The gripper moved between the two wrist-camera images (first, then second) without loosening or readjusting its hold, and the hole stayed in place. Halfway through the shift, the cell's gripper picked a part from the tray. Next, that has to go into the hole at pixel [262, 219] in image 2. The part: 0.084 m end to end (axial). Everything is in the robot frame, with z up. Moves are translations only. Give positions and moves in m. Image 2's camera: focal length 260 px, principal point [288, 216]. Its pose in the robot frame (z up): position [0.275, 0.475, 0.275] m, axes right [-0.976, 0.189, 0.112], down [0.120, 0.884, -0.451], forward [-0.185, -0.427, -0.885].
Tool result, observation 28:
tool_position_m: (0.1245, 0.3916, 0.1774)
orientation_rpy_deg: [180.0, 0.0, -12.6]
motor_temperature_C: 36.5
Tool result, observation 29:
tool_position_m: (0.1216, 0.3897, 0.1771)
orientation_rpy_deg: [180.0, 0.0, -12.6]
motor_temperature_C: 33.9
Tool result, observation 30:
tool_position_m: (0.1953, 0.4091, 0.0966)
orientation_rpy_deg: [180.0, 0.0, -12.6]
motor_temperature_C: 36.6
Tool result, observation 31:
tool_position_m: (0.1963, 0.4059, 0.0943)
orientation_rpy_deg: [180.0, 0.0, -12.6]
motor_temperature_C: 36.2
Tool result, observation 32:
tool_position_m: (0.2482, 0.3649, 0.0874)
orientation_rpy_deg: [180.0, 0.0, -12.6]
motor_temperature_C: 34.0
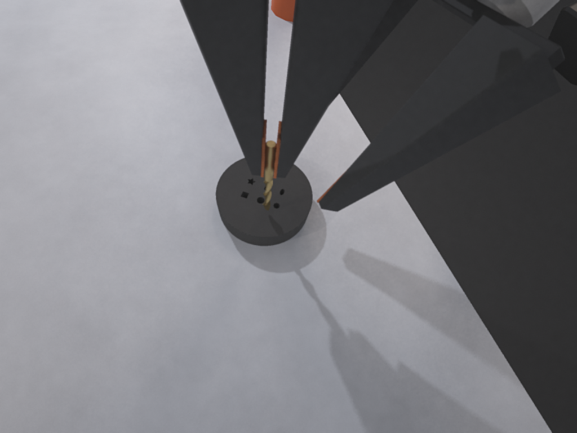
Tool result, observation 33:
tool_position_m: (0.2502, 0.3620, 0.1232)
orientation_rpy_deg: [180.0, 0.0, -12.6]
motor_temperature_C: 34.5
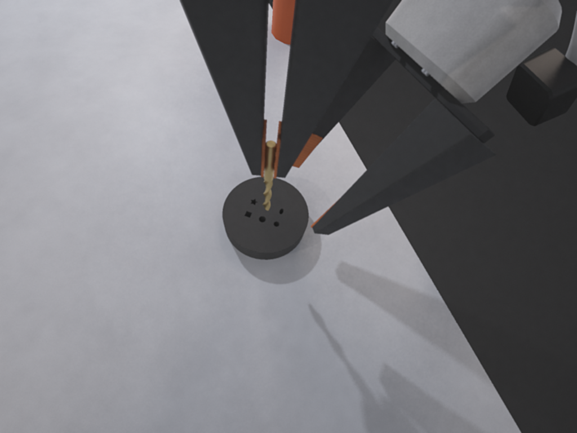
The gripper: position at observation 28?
(0.1245, 0.3916, 0.1774)

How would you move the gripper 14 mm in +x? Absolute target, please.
(0.2642, 0.3620, 0.1232)

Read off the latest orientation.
[180.0, 0.0, -12.6]
